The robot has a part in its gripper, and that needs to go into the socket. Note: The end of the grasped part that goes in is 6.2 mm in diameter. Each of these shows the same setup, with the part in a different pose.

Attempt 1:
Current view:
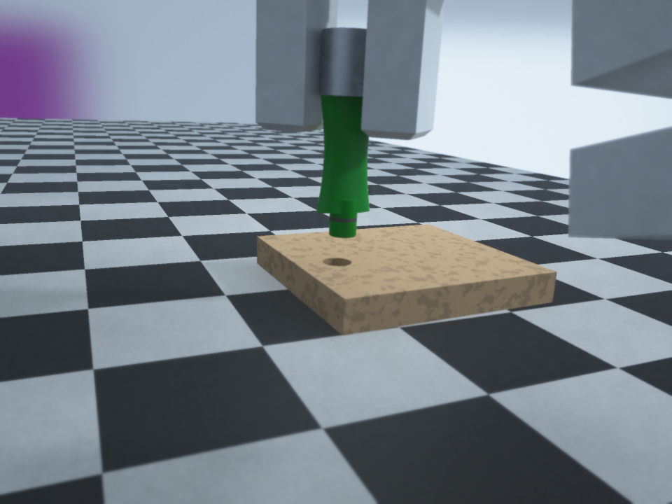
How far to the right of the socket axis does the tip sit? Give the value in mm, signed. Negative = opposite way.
1

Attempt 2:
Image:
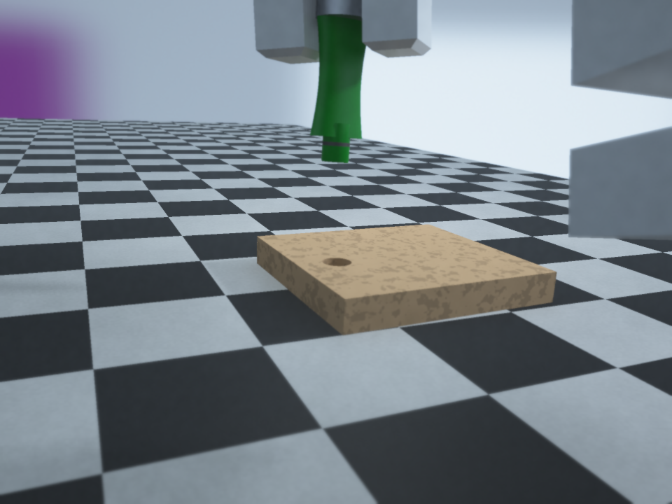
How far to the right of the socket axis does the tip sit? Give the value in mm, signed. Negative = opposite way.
-2

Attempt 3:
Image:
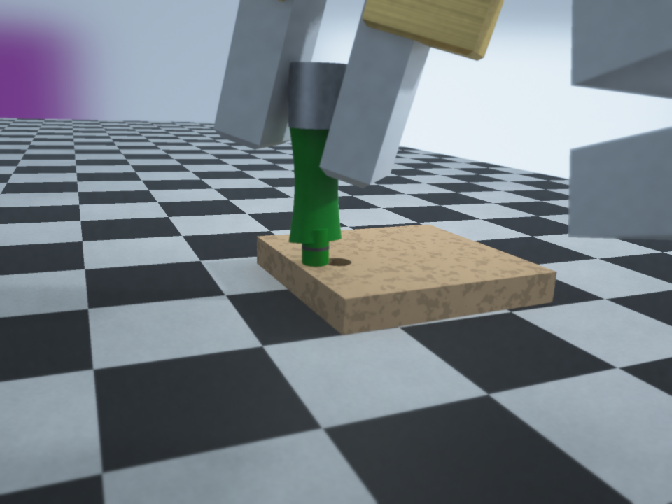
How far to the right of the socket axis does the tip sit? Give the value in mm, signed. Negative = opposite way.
-5

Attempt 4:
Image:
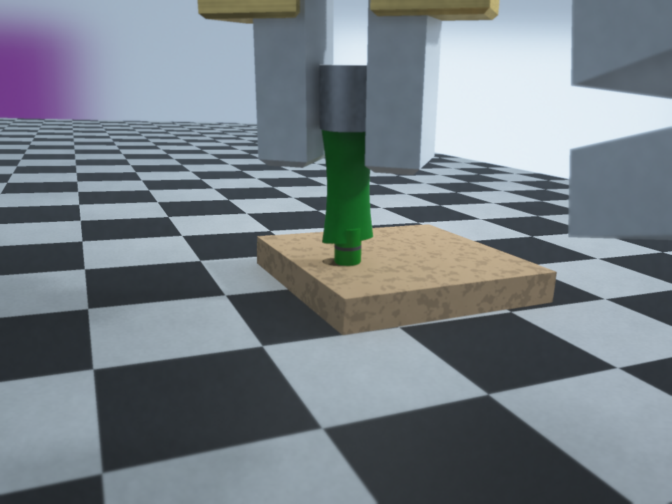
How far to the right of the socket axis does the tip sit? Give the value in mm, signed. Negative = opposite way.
3
